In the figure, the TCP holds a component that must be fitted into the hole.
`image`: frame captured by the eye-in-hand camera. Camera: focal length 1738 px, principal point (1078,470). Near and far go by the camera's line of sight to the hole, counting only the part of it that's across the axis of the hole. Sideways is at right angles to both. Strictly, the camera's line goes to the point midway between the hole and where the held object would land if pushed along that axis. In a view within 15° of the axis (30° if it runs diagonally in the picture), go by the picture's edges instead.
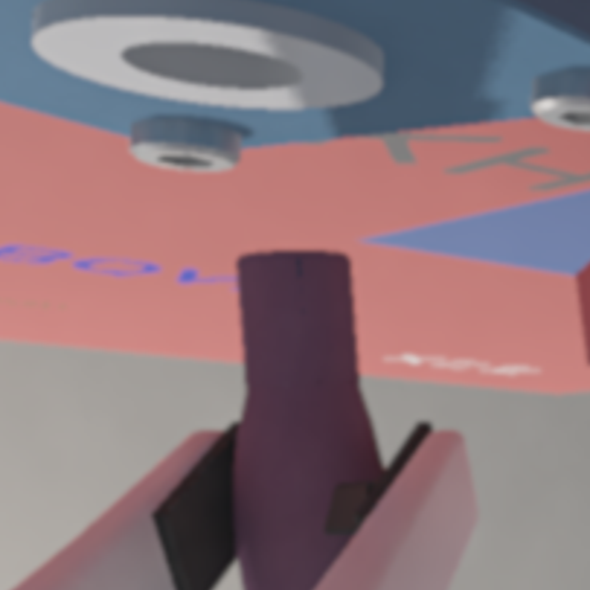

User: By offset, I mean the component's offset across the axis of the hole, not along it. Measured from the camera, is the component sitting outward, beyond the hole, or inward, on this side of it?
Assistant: Outward
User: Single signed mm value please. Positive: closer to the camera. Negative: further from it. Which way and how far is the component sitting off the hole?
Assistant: -41.7
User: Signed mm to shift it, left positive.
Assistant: 5.0 mm
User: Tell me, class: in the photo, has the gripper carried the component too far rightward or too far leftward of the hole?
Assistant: It has carried it too far rightward.
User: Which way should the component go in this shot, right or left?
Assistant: It should go left.
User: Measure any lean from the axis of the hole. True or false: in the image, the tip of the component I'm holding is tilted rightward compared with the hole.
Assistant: False
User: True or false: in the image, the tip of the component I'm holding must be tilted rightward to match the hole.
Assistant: True
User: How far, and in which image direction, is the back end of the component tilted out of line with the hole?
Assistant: 5° to the right
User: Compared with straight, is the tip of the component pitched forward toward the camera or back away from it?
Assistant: The tip is pitched forward toward the camera.
